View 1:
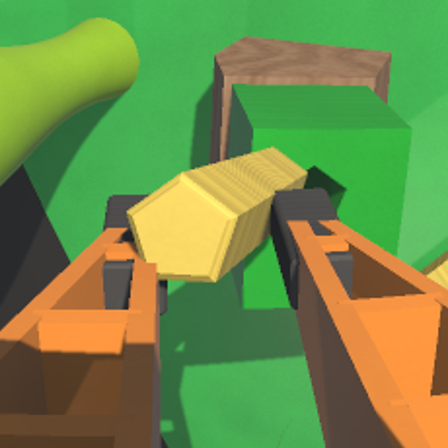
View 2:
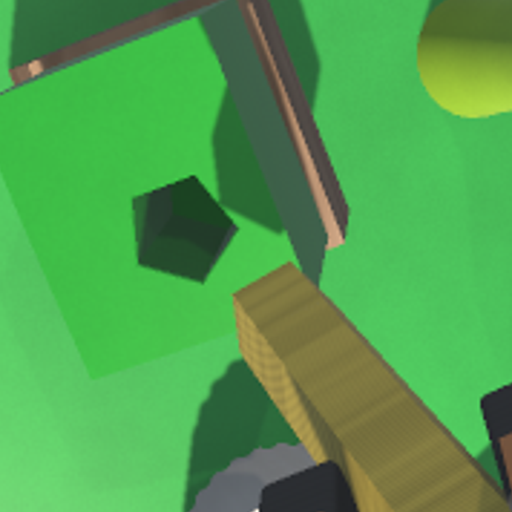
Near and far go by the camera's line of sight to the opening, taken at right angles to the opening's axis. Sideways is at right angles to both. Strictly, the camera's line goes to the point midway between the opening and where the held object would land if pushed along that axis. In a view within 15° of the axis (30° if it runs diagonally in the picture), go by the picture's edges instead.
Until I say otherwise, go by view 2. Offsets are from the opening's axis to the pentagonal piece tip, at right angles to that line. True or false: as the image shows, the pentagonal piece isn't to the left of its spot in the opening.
True
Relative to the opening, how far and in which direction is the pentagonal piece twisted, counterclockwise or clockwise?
It's twisted 3° counterclockwise.
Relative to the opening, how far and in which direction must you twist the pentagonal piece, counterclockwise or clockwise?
Twist it 3° clockwise.
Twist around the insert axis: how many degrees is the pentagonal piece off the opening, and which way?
3°, counterclockwise
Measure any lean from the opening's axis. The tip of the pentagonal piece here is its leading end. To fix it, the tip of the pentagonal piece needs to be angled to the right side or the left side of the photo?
It needs to be angled to the right side.
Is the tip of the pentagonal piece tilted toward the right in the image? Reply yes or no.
no
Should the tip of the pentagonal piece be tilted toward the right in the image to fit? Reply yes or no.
yes
